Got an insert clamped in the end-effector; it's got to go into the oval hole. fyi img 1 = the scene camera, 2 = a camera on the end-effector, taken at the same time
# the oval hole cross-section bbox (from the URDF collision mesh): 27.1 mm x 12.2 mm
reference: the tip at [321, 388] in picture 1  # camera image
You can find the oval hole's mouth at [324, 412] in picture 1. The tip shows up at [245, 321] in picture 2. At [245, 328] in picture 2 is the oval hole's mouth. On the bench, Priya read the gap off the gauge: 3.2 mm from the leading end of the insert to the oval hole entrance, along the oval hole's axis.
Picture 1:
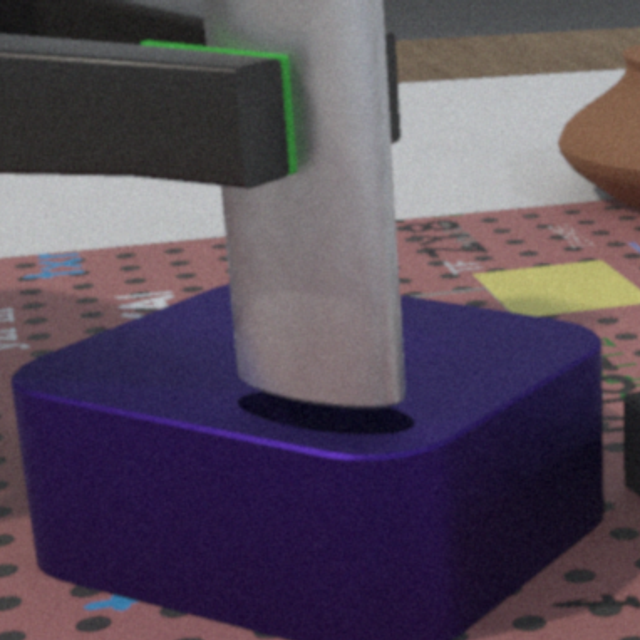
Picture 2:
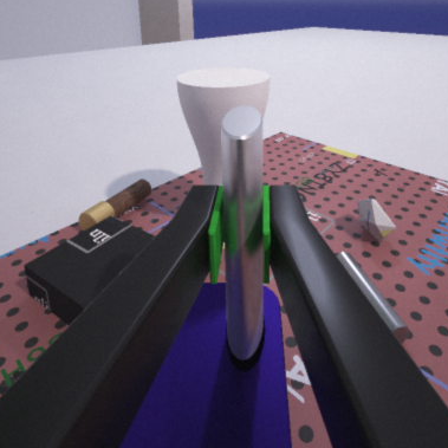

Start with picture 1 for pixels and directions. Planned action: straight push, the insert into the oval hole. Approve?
Yes. It's lined up and straight, so guide it straight in.
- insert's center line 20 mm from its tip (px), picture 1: [309, 240]
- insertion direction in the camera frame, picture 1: [0.00, 0.94, 0.35]
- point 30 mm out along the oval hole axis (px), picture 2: [244, 245]
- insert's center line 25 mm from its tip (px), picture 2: [244, 251]
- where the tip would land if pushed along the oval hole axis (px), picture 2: [245, 329]
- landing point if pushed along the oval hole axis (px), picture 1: [322, 411]
